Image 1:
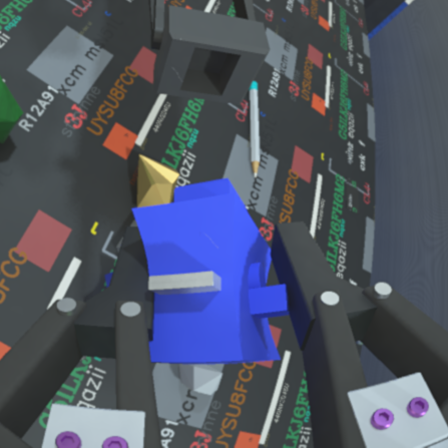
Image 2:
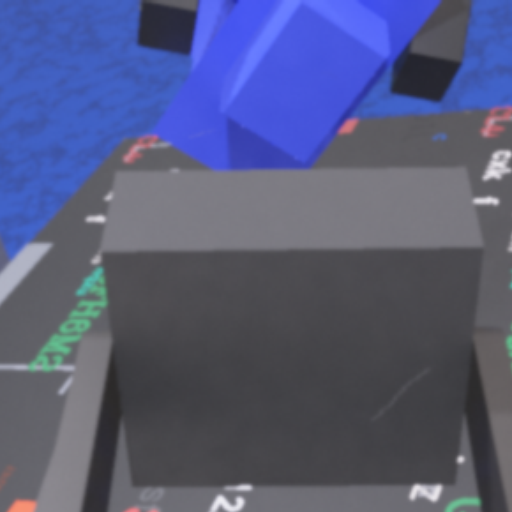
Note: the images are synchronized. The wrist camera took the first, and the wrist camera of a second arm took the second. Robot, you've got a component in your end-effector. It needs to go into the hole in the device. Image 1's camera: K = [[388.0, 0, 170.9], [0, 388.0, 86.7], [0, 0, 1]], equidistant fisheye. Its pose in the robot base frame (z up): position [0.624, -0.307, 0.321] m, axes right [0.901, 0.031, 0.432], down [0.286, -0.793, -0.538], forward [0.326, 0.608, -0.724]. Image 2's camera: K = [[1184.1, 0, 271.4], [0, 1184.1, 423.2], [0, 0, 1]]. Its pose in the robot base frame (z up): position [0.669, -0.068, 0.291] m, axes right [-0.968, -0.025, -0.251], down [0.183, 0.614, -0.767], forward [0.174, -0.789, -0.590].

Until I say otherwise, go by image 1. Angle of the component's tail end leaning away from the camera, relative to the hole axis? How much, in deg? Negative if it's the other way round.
-0.4
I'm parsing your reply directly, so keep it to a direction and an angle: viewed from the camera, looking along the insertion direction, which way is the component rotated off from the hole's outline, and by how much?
counterclockwise 34.7°
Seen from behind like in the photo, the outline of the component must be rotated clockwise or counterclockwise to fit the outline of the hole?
clockwise
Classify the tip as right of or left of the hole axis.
left
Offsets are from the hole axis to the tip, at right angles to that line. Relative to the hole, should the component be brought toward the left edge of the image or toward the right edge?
It should be brought toward the right edge.
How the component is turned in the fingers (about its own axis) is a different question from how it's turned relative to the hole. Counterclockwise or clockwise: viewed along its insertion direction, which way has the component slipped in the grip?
It has slipped counterclockwise in the grip.
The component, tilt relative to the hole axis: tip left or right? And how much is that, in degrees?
1.1° right
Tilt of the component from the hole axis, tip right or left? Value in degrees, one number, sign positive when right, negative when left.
1.1
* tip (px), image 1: [212, 197]
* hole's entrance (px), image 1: [209, 73]
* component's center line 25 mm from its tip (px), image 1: [215, 269]
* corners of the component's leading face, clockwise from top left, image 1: [176, 187], [227, 177], [245, 206], [200, 213]
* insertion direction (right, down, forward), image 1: [0.00, -0.75, 0.66]
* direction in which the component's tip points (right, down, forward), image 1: [0.02, -0.75, 0.66]
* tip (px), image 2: [303, 86]
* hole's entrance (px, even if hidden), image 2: [292, 280]
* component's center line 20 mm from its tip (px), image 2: [304, 35]
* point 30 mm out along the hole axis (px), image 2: [291, 164]
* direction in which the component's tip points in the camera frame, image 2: [-0.03, 0.67, -0.74]
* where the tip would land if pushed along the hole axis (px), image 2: [308, 283]
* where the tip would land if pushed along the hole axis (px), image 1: [204, 73]
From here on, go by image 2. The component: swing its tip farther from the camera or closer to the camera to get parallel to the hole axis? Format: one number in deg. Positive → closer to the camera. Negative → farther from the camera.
0.0
